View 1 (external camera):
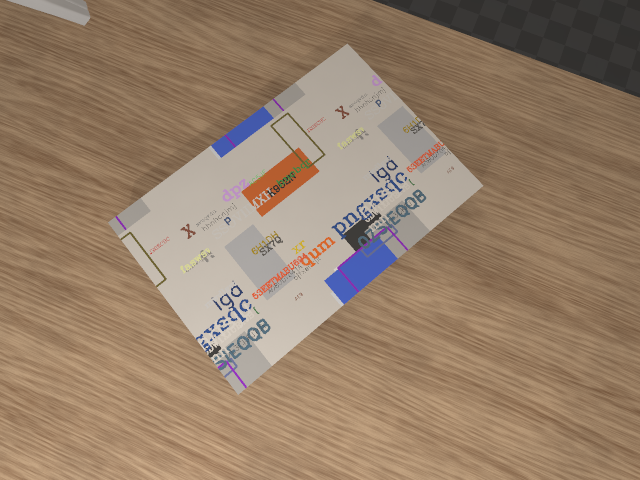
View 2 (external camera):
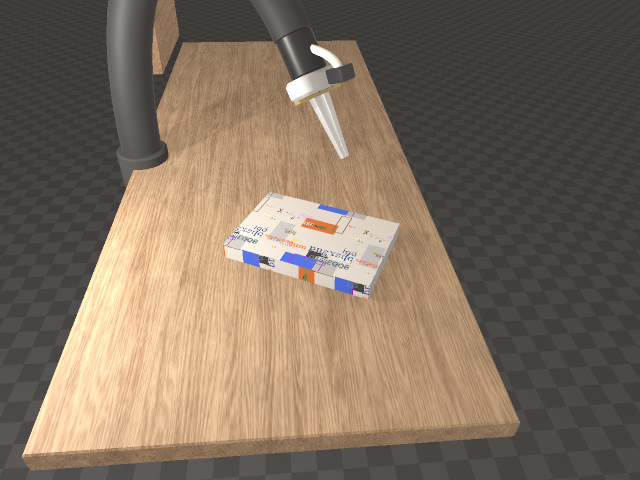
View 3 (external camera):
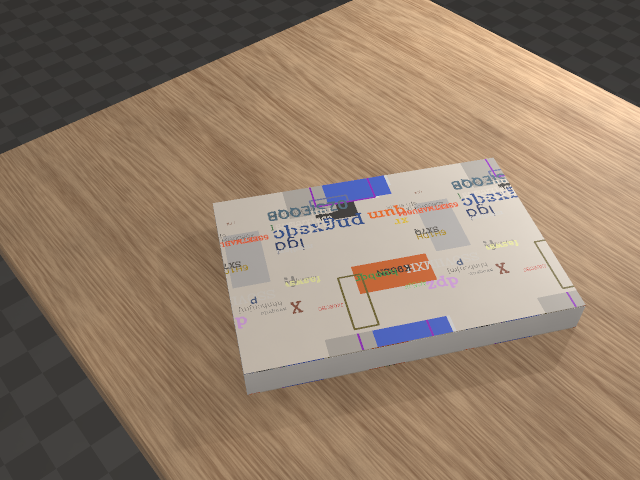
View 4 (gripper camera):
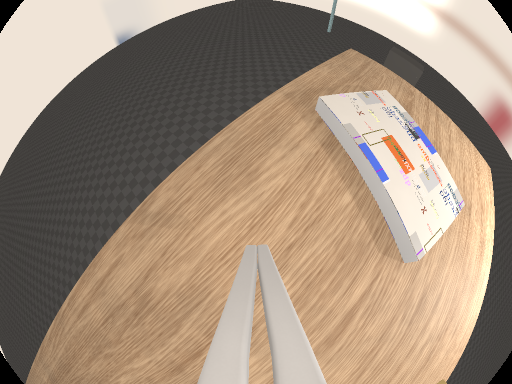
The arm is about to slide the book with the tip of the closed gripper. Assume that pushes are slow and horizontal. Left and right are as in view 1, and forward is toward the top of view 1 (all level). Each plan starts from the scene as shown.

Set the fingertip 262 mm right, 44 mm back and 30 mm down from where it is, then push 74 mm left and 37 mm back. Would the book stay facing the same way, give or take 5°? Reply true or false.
false

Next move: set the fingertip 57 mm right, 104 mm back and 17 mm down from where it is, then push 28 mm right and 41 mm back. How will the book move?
It slides, and turns counterclockwise by about 15° (seen from above).

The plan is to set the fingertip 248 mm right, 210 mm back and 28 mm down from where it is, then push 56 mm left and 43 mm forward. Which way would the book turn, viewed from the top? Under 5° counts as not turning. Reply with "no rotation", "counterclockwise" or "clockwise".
no rotation
